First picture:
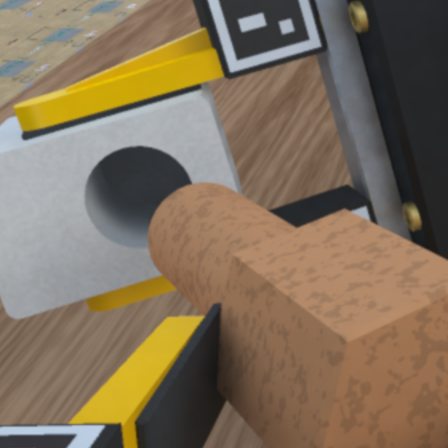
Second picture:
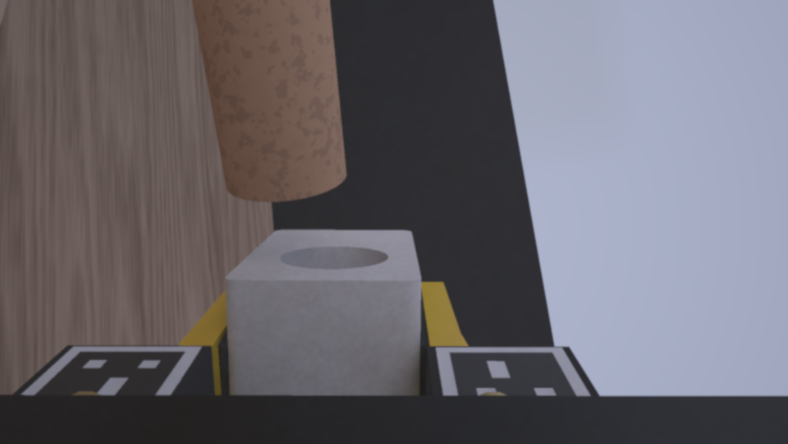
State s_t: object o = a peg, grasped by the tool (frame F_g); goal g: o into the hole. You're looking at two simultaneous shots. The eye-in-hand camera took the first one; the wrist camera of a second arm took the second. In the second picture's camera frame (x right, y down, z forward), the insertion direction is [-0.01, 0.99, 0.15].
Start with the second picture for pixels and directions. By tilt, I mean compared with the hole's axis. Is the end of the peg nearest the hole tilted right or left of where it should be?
right
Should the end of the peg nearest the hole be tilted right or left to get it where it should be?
left
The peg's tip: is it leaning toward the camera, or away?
away
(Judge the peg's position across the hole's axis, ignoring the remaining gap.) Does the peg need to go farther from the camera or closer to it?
Farther from the camera, by 7.0 mm.
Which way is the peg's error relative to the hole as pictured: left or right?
Left
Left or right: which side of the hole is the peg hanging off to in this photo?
left
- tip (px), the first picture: (202, 235)
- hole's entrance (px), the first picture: (140, 197)
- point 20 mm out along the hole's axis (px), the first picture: (133, 232)
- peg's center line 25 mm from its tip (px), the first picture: (264, 283)
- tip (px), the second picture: (287, 178)
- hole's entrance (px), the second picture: (334, 256)
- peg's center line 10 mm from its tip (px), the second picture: (276, 102)
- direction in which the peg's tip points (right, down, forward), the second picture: [0.06, 0.91, 0.42]
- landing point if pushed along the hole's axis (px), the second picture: (288, 268)
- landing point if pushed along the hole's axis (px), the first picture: (201, 215)
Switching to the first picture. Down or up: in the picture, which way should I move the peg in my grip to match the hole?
up
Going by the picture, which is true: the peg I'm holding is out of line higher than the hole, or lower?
lower
